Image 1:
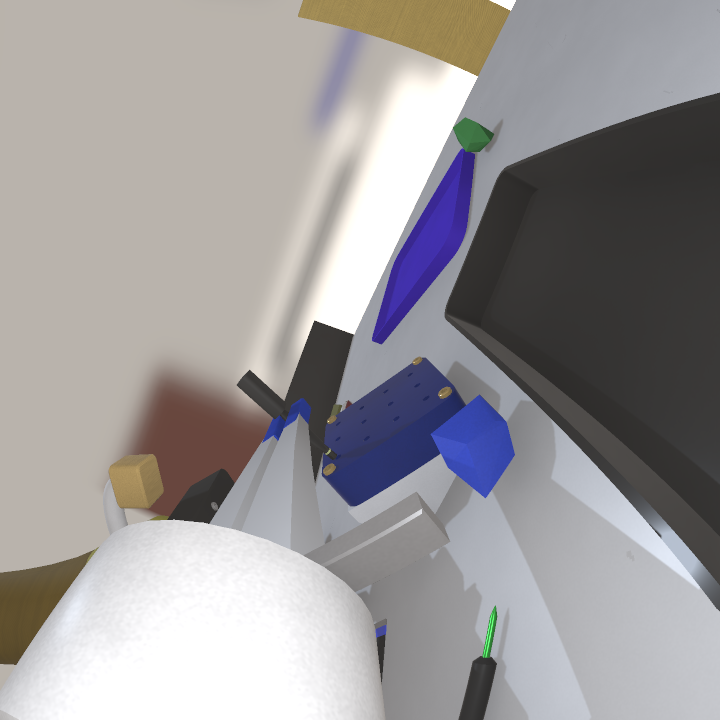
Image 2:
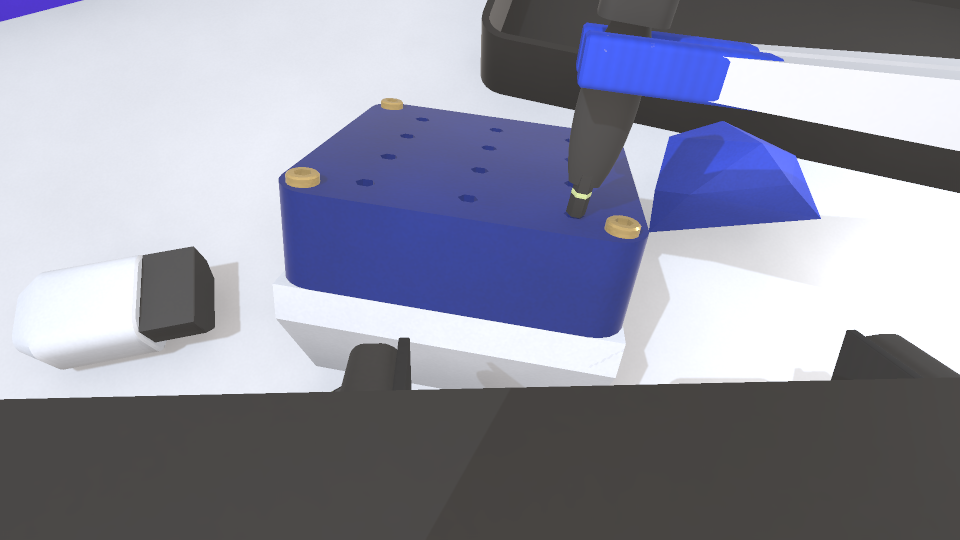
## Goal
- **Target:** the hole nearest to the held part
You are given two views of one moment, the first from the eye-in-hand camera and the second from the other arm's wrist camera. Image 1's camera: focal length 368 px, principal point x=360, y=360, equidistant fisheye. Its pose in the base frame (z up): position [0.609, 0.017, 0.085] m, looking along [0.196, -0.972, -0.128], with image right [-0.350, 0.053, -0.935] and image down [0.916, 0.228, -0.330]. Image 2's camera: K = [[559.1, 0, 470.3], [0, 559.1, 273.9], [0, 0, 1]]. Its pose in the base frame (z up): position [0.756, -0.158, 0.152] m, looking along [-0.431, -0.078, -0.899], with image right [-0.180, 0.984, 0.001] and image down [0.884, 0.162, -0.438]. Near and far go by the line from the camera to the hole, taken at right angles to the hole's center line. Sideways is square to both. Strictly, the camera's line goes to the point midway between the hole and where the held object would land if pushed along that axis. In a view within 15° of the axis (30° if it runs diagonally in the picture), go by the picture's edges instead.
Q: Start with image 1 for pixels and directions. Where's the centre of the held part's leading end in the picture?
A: x=334, y=457
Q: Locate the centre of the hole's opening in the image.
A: x=337, y=457
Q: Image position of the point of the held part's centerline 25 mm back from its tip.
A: x=298, y=426
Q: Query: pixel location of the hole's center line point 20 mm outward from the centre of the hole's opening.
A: x=313, y=428
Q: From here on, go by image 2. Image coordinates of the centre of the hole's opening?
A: x=573, y=214
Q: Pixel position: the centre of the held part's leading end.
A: x=575, y=213
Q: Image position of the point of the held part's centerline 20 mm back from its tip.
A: x=603, y=118
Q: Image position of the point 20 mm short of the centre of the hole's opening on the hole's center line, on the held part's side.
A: x=595, y=114
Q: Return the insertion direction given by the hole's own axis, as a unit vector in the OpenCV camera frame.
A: [-0.10, 0.86, 0.50]
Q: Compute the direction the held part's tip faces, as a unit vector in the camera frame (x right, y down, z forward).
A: [-0.13, 0.77, 0.63]
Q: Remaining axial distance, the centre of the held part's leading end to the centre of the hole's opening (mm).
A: 1 mm
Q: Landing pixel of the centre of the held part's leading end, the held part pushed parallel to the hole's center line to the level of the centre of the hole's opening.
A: x=574, y=217
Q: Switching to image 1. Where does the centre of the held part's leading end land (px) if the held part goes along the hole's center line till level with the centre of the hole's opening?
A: x=335, y=458
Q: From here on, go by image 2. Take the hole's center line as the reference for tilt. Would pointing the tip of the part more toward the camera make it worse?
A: No
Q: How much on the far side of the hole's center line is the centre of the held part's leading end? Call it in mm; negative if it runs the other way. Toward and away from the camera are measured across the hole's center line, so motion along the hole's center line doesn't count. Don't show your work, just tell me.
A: -1
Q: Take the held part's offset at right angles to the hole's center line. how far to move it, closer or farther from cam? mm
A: farther, 1 mm
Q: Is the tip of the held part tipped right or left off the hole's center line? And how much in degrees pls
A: Left, 4 deg
